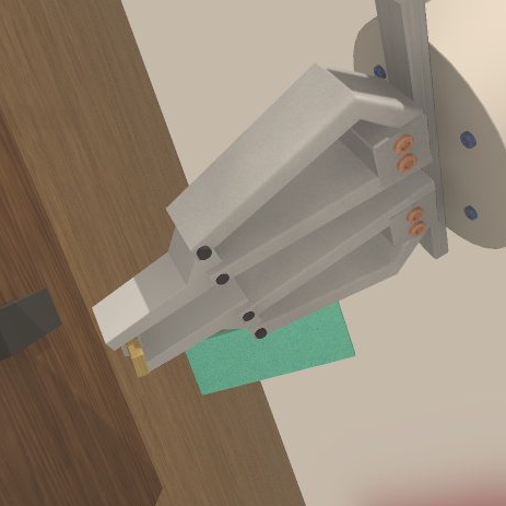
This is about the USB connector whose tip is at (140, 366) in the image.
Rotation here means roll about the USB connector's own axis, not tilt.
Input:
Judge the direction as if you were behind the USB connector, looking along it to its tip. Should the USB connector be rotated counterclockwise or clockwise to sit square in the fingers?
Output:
clockwise
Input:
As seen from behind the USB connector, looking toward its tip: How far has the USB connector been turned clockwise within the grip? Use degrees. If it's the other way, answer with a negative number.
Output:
-20
